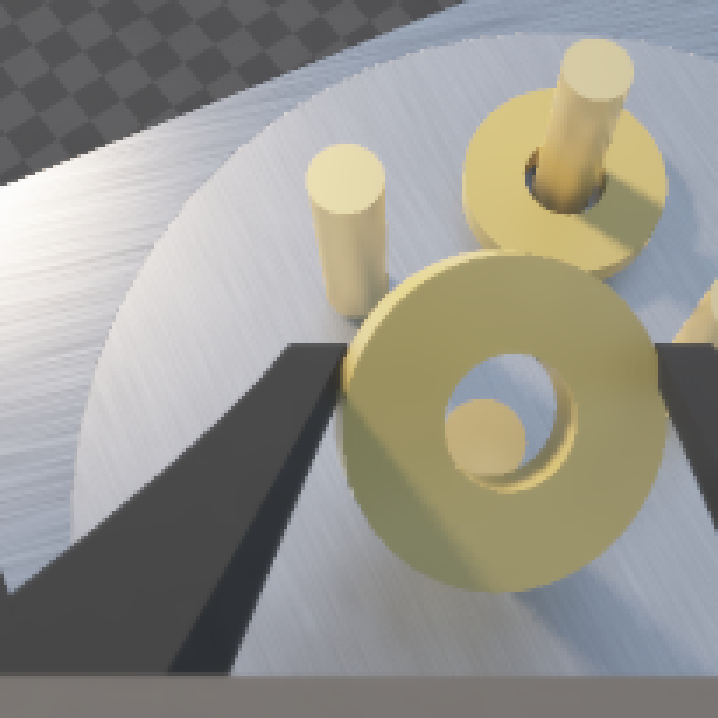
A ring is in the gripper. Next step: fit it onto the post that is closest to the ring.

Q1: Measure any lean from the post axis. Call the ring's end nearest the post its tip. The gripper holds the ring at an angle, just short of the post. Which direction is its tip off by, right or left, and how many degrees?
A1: Left, 12 degrees
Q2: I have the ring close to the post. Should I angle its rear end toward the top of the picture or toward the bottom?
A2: Top
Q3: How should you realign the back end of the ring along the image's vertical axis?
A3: Tilt it up
